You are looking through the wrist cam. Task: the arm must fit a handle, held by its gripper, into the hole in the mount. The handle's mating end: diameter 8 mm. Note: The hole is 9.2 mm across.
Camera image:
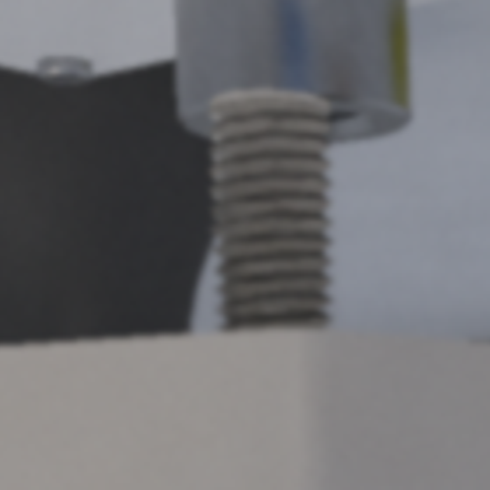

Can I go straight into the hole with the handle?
Not yet. Move the handle 2 mm right and 8 mm farther from the camera. Then slide it straight in.
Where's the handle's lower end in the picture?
x=270, y=102
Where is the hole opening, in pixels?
x=297, y=124
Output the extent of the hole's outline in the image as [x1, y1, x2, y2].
[231, 110, 362, 137]
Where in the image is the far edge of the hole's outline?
x=297, y=137
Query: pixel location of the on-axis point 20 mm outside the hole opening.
x=309, y=405
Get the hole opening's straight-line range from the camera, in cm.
11.1 cm
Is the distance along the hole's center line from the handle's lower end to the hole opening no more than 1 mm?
Yes
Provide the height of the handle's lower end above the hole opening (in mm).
0
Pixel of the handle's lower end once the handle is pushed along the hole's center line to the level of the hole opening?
x=270, y=99
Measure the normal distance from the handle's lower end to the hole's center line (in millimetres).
8
